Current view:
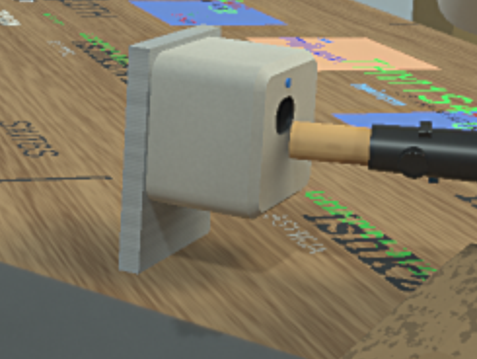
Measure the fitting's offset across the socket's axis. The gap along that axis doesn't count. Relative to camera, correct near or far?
Near

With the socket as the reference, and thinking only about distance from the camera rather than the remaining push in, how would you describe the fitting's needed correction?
Closer to the camera

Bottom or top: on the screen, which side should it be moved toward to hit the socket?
top

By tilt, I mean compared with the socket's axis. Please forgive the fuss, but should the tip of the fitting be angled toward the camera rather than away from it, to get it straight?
No

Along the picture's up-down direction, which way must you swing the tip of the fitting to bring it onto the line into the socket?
Upward

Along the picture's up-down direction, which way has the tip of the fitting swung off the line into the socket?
Downward
